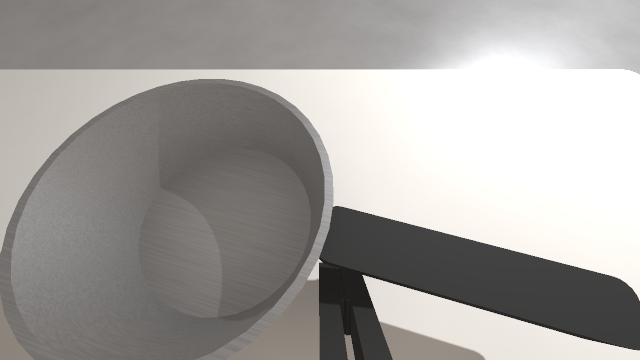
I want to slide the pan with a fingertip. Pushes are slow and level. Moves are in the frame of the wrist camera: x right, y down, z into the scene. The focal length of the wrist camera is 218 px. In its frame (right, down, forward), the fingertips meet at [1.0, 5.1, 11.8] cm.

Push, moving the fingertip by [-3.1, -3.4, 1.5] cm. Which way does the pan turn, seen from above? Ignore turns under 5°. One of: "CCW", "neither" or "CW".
CCW

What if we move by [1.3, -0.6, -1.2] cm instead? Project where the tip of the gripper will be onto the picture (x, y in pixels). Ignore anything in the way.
[367, 273]

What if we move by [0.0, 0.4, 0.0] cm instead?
[338, 282]
